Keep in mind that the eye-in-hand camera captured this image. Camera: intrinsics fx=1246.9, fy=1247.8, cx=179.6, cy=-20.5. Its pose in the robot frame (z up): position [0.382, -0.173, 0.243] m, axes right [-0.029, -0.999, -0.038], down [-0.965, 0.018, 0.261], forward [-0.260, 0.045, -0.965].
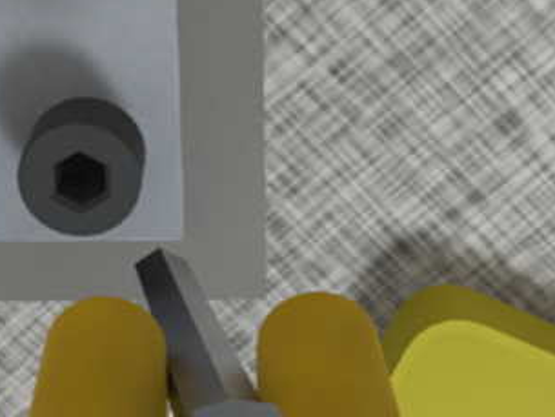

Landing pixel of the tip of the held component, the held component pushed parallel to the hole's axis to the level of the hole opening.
[168, 204]
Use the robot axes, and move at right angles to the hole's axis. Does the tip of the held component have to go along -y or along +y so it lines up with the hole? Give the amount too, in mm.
14.1 mm +y
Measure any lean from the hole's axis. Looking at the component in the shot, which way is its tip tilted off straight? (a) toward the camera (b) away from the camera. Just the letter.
b
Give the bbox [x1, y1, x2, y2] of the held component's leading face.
[137, 251, 183, 301]
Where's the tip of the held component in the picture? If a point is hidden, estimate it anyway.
[160, 276]
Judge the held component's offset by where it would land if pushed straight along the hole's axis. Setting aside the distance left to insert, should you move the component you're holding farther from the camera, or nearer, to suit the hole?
Nearer
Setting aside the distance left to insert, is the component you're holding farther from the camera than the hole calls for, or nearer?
Farther
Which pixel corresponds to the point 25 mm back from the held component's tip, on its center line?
[181, 325]
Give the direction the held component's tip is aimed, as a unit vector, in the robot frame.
[-0.25, 0.16, -0.95]
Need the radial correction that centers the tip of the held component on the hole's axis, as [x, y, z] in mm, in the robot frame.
[4.2, 14.1, 0.0]
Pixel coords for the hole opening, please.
[79, 180]
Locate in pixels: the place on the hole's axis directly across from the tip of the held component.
[59, 250]
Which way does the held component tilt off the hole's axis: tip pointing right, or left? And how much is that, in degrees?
6 degrees left
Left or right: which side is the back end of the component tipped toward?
Right
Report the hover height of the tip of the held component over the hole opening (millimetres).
23.5
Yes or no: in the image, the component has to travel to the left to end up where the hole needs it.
Yes
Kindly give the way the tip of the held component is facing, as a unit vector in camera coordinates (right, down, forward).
[-0.11, 0.00, 0.99]
